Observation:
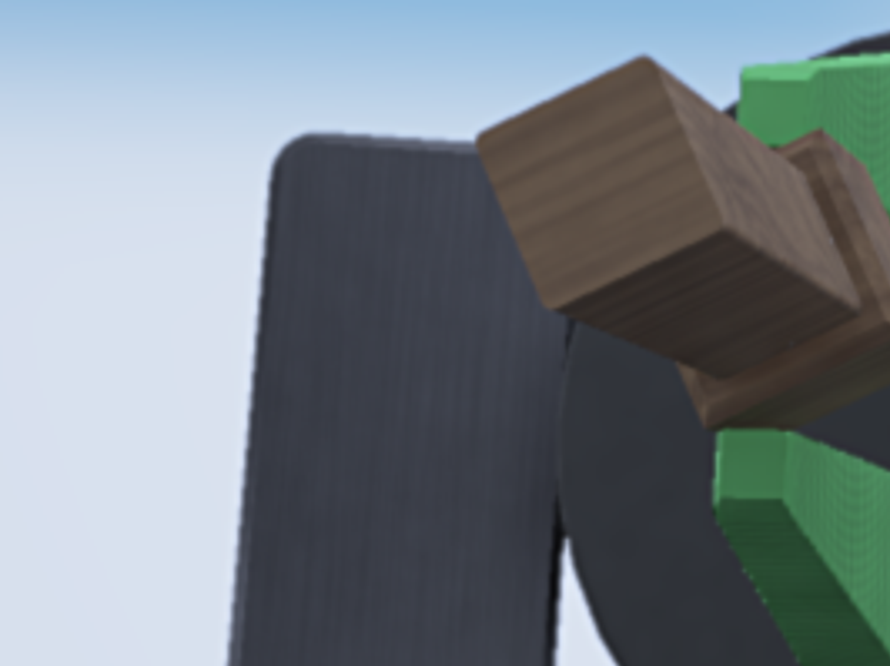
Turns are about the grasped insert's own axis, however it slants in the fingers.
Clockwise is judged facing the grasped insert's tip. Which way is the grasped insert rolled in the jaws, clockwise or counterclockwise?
Counterclockwise
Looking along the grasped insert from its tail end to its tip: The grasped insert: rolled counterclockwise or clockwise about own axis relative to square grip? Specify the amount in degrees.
Clockwise, 27°
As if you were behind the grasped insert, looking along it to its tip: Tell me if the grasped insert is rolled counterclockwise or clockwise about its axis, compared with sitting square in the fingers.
Clockwise
